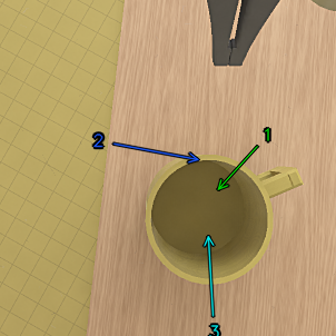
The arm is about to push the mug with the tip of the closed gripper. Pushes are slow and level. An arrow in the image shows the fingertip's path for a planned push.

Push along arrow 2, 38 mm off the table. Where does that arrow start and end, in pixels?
From (113, 143) to (197, 159)

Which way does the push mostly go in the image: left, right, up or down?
right

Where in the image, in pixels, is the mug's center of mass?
(208, 207)

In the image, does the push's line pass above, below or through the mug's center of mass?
Above it

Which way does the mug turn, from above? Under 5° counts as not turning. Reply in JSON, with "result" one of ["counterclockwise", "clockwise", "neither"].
{"result": "clockwise"}
